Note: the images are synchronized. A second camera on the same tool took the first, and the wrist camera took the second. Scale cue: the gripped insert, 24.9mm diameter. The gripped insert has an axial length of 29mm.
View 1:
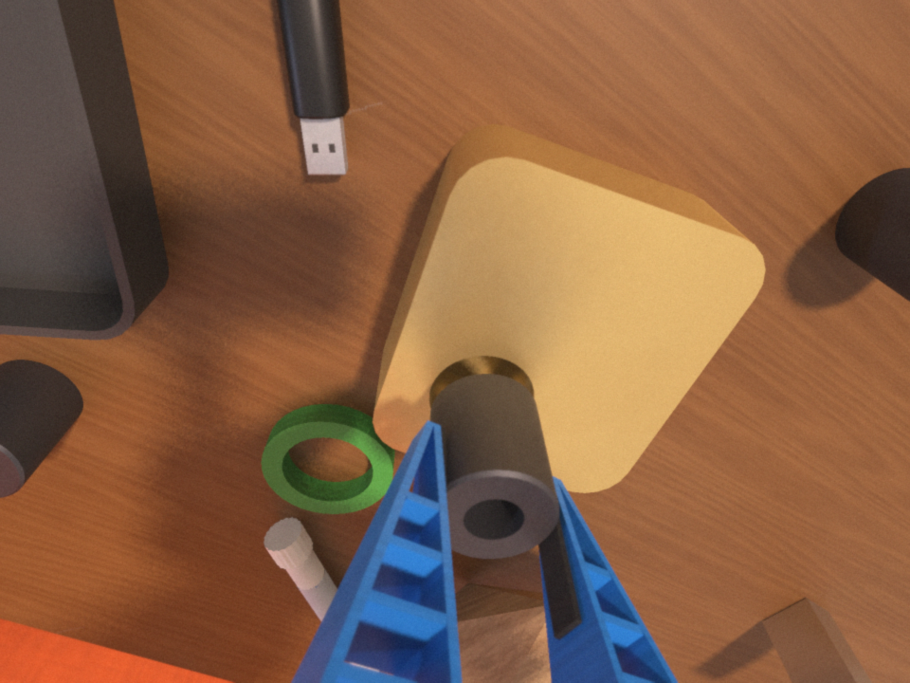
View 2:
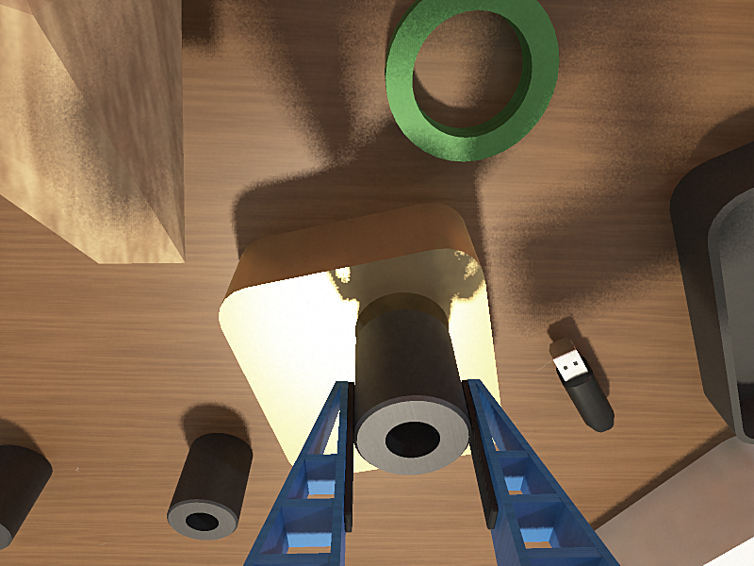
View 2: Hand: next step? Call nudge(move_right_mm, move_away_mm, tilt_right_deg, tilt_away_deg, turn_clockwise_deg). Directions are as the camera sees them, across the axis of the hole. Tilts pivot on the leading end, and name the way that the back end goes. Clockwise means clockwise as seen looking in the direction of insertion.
nudge(0.0, -0.2, 0, 0, 0)
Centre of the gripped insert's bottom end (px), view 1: (483, 417)
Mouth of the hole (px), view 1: (481, 398)
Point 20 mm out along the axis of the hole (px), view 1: (487, 459)
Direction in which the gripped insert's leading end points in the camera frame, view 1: [-0.02, -0.55, 0.83]
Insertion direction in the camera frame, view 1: [-0.02, -0.55, 0.83]
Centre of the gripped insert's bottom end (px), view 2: (403, 348)
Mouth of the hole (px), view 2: (401, 331)
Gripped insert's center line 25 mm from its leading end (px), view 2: (411, 424)
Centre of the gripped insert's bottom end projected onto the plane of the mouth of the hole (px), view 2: (401, 331)
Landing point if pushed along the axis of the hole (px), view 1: (482, 398)
